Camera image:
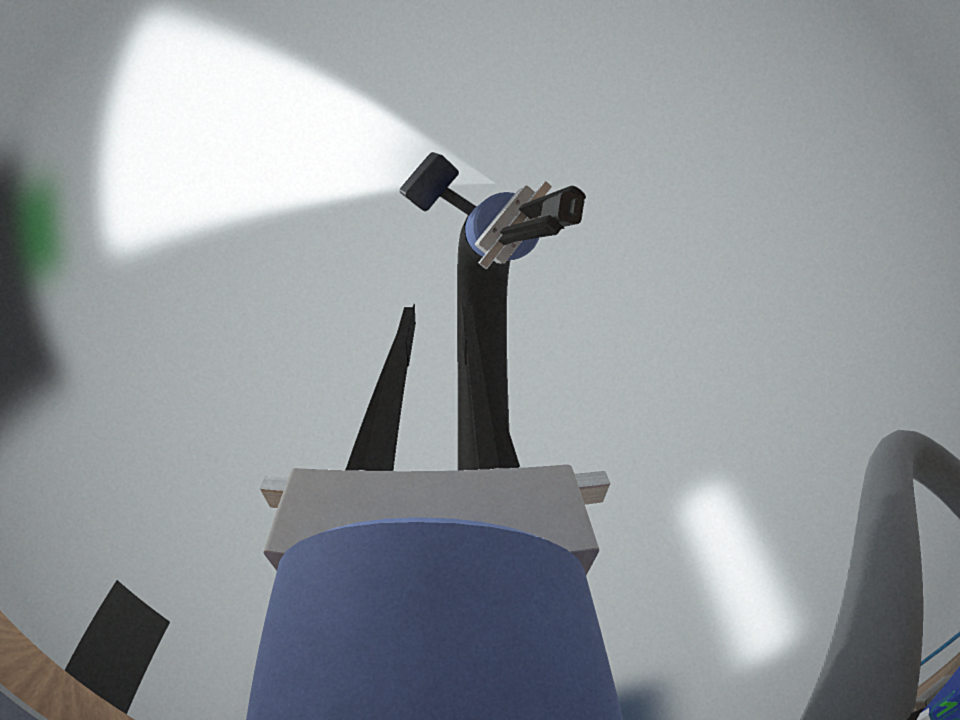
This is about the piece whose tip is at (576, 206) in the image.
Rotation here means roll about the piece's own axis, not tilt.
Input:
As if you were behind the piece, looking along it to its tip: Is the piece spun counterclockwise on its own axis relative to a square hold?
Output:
No
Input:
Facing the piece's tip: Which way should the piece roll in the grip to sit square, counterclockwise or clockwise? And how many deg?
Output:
Clockwise, 29 deg
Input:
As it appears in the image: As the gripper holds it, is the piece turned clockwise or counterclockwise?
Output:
Counterclockwise
